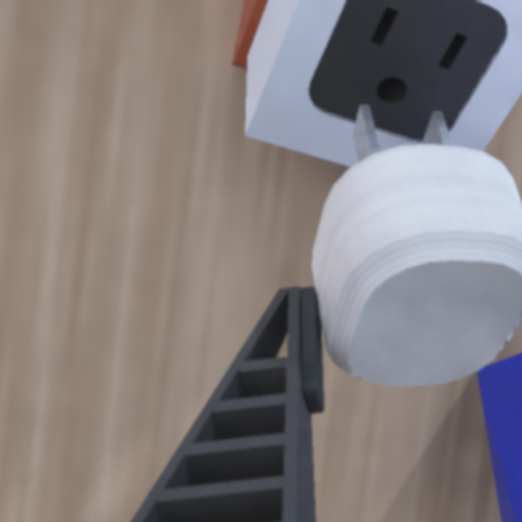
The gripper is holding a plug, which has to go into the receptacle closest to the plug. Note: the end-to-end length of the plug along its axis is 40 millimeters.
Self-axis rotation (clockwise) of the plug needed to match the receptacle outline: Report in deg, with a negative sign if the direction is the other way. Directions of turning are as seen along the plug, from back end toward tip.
10

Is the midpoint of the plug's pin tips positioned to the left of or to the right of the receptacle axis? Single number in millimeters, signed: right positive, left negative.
-4.4

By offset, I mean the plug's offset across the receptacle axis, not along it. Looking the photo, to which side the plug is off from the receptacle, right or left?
Left

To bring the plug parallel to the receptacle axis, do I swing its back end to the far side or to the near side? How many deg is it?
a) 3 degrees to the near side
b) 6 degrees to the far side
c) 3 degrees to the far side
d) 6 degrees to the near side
a

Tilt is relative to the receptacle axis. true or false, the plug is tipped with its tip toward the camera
true

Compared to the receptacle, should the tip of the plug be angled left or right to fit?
Right.

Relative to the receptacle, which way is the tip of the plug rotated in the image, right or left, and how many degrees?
Left, 6 degrees

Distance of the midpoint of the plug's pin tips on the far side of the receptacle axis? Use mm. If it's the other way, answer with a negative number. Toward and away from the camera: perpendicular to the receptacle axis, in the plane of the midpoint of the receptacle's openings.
9.2

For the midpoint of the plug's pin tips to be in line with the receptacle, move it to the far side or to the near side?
Near side

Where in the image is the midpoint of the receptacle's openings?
(406, 63)

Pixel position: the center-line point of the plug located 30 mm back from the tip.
(423, 277)

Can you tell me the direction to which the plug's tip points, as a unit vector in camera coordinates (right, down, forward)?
[-0.19, -0.83, 0.53]

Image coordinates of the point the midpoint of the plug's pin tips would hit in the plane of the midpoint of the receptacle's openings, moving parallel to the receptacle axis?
(386, 110)

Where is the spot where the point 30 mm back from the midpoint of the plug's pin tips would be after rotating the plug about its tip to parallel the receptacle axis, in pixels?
(402, 275)
